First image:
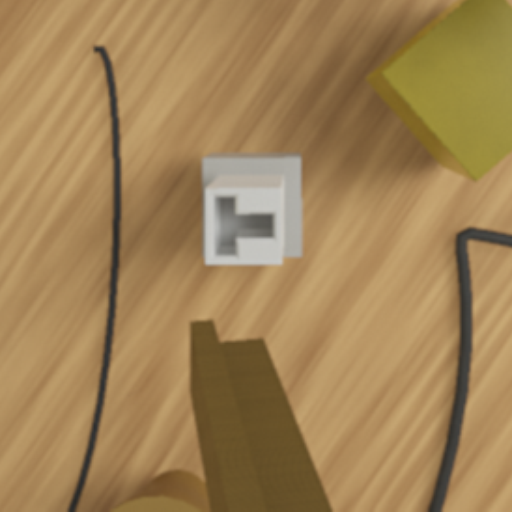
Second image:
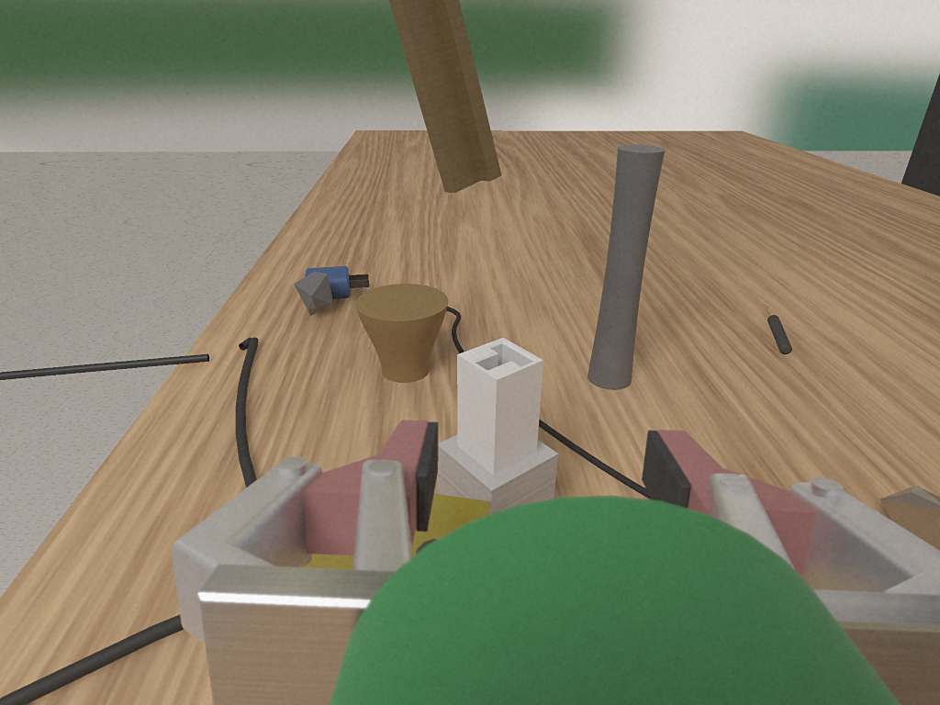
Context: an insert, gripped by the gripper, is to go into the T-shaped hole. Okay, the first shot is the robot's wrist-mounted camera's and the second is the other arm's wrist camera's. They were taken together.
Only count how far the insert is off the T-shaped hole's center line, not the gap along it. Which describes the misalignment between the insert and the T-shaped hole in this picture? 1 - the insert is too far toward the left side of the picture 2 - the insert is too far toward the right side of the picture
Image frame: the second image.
1
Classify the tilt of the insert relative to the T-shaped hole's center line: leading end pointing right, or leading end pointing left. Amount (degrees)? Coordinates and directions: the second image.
Right, 16 degrees
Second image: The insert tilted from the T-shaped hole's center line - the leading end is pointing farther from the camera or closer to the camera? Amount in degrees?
Farther, 1 degree
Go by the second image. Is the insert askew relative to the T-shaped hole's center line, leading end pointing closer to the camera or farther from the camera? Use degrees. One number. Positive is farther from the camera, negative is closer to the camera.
1
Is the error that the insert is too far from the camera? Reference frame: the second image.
Yes
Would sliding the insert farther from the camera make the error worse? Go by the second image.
Yes
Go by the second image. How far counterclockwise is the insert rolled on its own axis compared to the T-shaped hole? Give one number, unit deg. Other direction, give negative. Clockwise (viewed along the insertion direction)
0
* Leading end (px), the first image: (226, 353)
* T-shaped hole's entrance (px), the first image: (243, 226)
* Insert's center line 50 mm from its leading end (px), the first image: (262, 477)
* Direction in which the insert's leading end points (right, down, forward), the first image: [-0.20, -0.11, 0.97]
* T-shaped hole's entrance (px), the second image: (500, 357)
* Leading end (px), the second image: (468, 183)
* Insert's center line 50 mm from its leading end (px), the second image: (430, 42)
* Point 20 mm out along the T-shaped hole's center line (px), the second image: (501, 313)
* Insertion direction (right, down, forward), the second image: [-0.01, 0.88, 0.48]
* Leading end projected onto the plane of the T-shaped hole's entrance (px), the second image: (467, 338)
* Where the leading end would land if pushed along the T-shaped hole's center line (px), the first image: (245, 290)
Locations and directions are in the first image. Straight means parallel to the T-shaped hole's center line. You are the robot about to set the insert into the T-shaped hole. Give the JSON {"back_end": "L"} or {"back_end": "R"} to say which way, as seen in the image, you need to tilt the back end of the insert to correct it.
{"back_end": "L"}
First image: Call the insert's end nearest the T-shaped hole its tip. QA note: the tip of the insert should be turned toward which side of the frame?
Right
